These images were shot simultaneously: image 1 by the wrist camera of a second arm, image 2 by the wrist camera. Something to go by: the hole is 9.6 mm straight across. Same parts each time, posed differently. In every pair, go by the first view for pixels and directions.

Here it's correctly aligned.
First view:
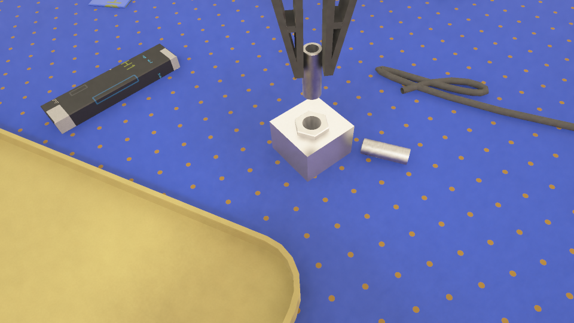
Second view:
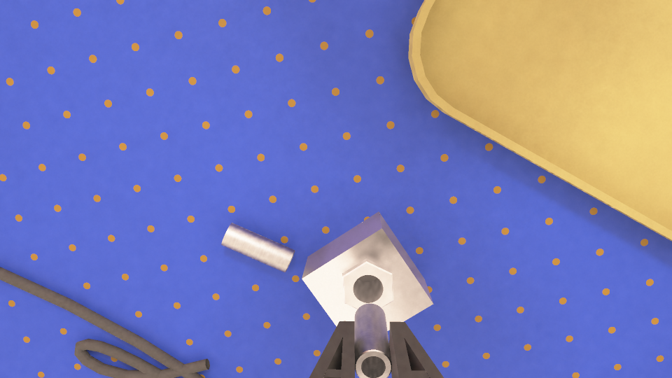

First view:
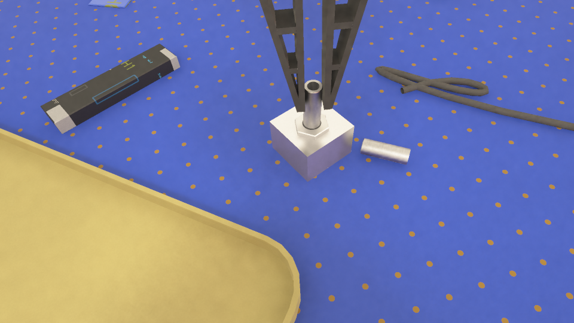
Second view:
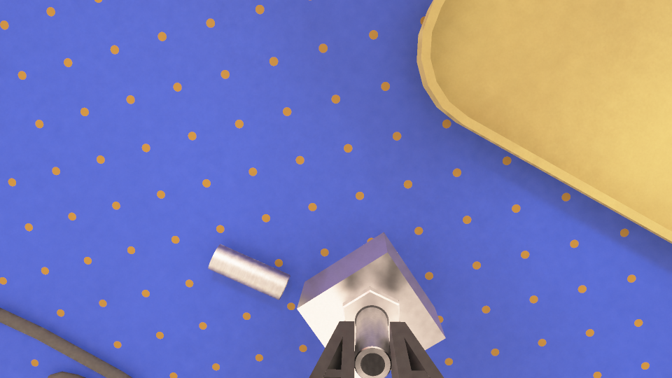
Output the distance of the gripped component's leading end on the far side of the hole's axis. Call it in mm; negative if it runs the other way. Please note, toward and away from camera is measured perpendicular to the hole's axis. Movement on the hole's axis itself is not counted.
-0.1

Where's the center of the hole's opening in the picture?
[311, 122]
